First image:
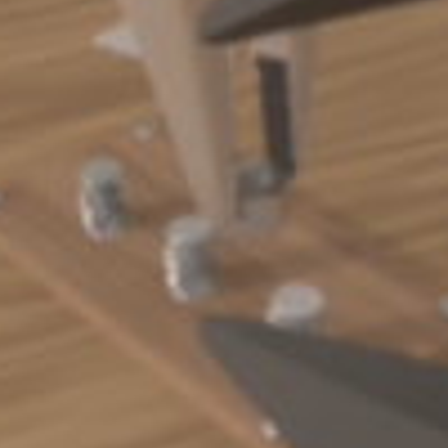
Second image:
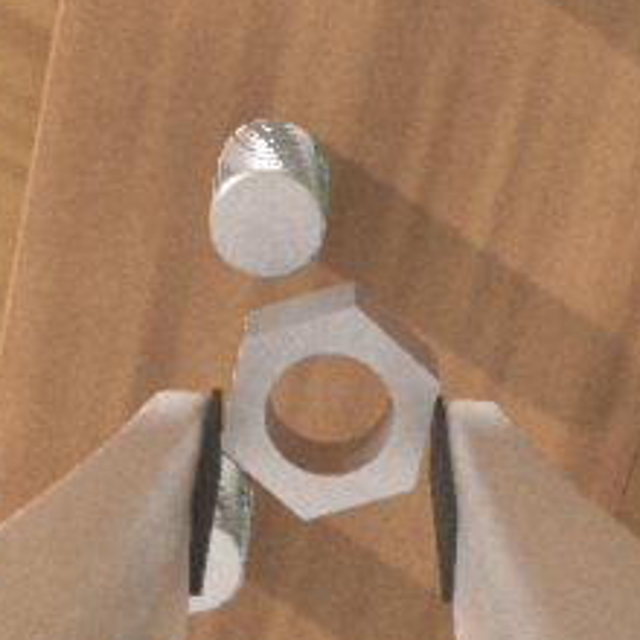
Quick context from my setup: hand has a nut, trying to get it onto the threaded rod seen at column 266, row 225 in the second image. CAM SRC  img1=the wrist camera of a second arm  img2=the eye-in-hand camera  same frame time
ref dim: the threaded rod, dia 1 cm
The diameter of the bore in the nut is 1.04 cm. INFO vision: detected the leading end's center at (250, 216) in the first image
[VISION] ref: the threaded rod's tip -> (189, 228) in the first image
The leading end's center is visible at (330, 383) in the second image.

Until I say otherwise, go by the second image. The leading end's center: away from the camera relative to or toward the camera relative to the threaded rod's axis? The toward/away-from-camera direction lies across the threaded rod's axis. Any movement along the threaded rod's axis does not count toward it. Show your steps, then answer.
The second image: leading end at (330, 383), threaded rod at (266, 225)
The first image: leading end at (250, 216), threaded rod at (189, 228)
Let g be the gap along the axis, d the offset away from the second image's camera, and s the offset to the right in the second image
s ≈ 6.1 mm
In the second image it looks 12.4 mm out along the axis: 0.32 g + 0.95 d - 0.05 s = 12.4
In the first image it looks 1.5 mm out along the axis: 0.82 g - 0.4 d + 0.41 s = 1.5
Solving: g = 4.6 mm, d = 11.8 mm
So: away

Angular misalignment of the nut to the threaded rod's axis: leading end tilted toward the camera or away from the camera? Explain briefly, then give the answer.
If it were straight, the nut would be seen about 22° from end-on
It's seen about 17° from end-on
Its tail end leans 22 - 17 = 5° toward the camera, so its leading end points away from the camera
So: away
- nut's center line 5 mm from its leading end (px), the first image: (248, 195)
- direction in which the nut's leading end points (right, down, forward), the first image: [0.11, 0.87, 0.49]
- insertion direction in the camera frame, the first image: [0.04, 0.84, 0.54]
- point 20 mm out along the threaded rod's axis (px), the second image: (257, 309)
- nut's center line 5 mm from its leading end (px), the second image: (329, 401)
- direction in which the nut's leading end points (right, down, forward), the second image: [-0.04, -0.35, 0.94]
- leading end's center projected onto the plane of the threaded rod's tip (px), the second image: (330, 363)
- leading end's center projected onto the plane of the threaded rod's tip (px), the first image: (251, 234)

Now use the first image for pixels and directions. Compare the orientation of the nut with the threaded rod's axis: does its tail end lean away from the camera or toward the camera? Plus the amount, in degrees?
3° away
